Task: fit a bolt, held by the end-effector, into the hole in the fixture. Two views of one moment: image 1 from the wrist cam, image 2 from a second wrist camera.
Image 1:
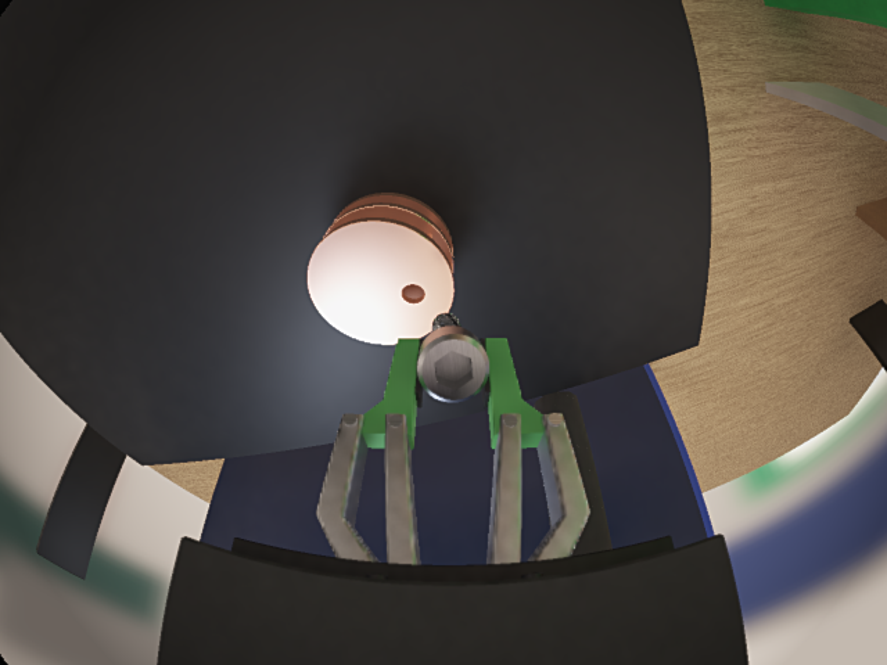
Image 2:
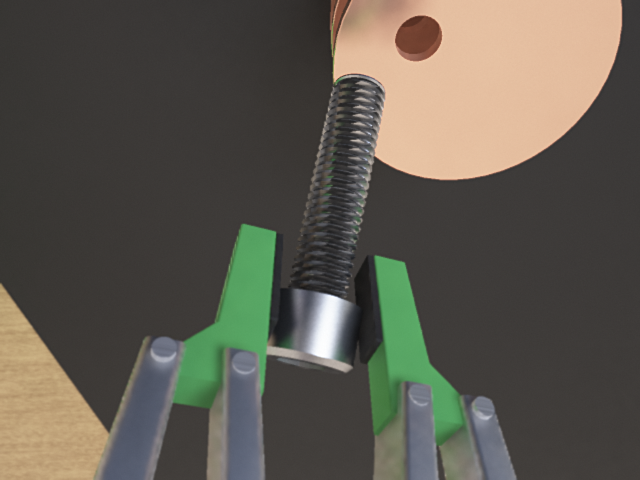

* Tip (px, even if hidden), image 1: (445, 325)
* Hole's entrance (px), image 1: (413, 294)
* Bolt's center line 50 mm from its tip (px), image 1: (449, 348)
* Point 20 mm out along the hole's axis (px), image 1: (410, 313)
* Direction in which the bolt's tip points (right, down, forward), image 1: [-0.05, -0.21, 0.98]
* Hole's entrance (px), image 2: (418, 39)
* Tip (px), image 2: (359, 89)
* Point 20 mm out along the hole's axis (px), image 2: (427, 64)
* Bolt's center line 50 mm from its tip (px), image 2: (326, 249)
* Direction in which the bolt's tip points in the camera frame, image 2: [0.20, -0.93, 0.31]
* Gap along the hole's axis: 39 mm
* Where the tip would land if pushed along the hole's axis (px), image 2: (353, 35)
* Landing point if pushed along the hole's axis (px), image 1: (446, 286)
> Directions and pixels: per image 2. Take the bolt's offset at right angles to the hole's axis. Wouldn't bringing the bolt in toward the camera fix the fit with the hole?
No
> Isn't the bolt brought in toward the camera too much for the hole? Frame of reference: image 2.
Yes
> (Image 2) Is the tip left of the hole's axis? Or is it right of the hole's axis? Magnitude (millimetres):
Left, 21 mm
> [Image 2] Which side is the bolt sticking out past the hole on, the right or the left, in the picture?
left
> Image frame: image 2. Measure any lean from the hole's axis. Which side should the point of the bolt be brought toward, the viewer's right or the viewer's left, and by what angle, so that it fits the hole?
The viewer's left, 20°
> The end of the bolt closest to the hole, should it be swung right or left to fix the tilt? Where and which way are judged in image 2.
It should be swung left.
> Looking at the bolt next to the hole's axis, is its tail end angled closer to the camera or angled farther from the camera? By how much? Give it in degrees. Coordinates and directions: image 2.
Farther, 24°
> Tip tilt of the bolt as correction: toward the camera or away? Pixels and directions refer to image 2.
As correction, the tip should be tilted 24° away from the camera.
